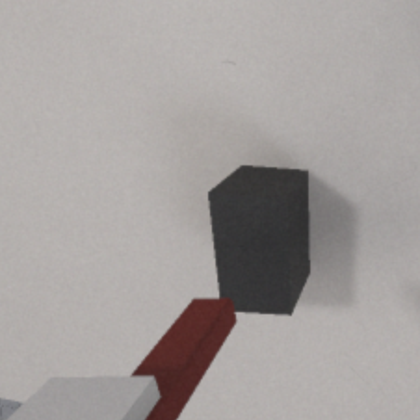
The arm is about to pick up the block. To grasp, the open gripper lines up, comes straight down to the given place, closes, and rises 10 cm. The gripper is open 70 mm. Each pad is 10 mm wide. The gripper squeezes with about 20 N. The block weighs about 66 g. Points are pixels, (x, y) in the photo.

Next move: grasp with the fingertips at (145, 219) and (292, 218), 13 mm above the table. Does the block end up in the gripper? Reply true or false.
false
